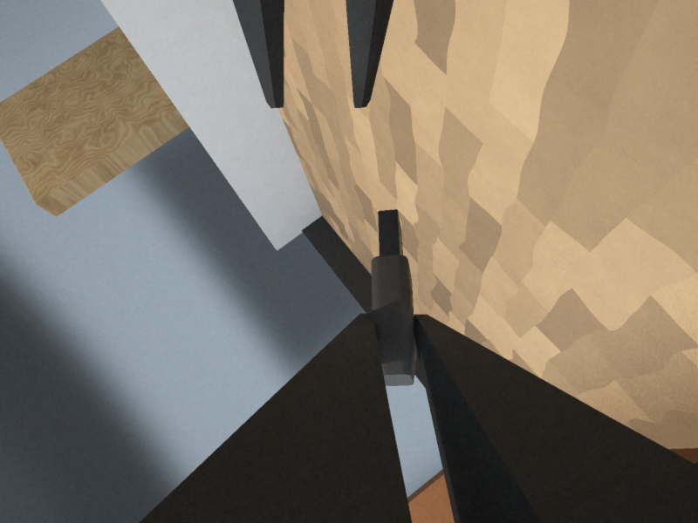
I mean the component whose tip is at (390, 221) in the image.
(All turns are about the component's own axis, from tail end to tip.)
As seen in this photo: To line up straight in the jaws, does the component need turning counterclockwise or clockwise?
Clockwise

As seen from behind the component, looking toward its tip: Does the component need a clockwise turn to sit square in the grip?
Yes
